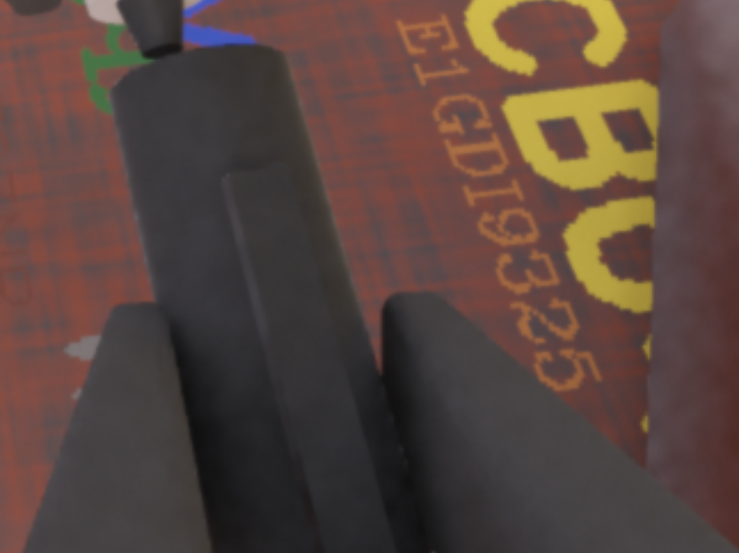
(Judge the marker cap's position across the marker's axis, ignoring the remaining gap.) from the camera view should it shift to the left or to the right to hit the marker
to the left

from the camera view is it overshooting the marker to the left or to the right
to the right

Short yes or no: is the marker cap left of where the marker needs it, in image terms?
No
